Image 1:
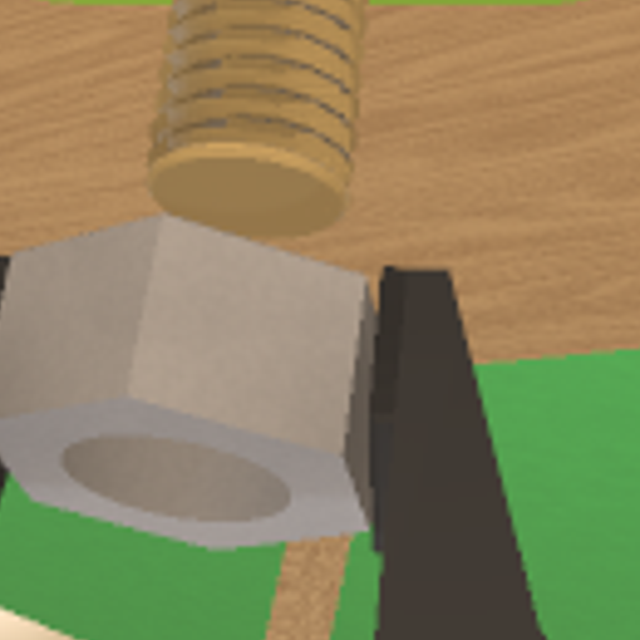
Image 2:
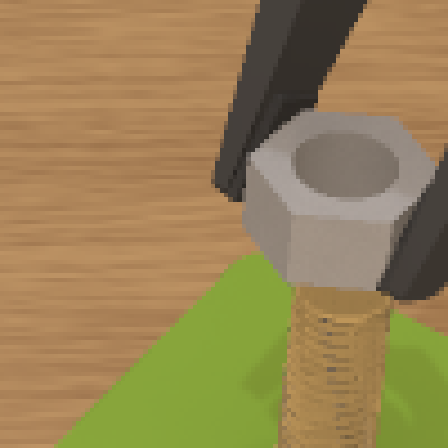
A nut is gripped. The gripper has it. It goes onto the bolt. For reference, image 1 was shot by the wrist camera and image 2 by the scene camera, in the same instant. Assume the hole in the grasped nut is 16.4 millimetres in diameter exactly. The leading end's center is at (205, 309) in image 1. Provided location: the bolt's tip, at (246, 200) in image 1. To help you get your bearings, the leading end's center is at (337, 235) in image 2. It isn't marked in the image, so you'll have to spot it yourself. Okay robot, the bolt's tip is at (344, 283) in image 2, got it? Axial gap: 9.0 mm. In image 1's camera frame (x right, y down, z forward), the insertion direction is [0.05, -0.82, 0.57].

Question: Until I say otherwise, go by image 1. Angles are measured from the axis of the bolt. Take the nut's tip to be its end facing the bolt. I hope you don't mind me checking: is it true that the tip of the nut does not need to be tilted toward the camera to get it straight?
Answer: No

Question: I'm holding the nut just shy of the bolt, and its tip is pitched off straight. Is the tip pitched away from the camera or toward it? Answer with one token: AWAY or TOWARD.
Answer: AWAY

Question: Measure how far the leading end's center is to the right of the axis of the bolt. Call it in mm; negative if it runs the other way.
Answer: -2.1

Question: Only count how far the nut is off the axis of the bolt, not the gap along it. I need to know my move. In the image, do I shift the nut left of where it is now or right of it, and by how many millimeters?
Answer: Right of it, 2.1 mm

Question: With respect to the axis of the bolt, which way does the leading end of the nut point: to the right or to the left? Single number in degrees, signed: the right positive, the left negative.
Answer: 3

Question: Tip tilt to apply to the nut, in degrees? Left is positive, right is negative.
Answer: +3°

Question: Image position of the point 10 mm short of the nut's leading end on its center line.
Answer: (183, 434)

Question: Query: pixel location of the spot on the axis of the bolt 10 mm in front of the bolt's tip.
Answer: (232, 323)

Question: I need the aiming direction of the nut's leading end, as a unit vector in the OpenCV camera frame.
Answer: [0.09, -0.77, 0.63]

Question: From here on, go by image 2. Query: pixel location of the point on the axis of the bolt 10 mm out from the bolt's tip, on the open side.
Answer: (349, 236)

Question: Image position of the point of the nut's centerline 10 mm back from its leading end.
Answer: (343, 183)

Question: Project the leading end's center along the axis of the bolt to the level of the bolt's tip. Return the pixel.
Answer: (333, 277)

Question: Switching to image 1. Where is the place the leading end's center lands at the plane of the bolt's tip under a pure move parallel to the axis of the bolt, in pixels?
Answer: (218, 199)
